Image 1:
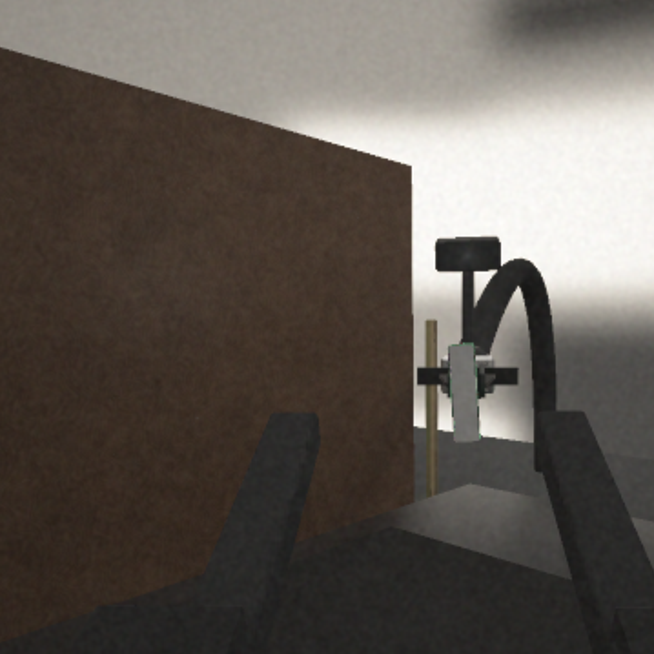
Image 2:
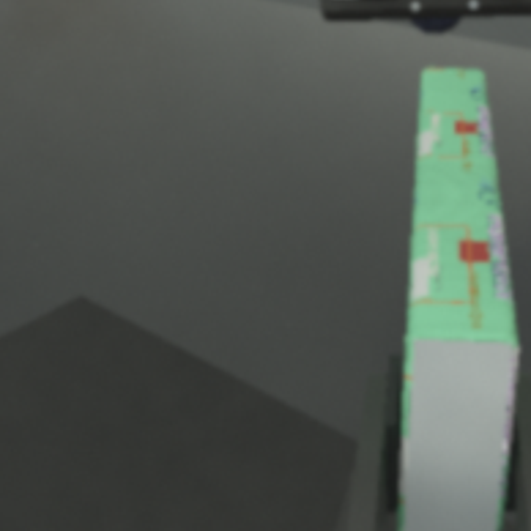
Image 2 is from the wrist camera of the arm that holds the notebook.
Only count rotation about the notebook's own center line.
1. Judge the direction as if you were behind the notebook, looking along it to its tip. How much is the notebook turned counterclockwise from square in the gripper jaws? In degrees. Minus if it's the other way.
-4
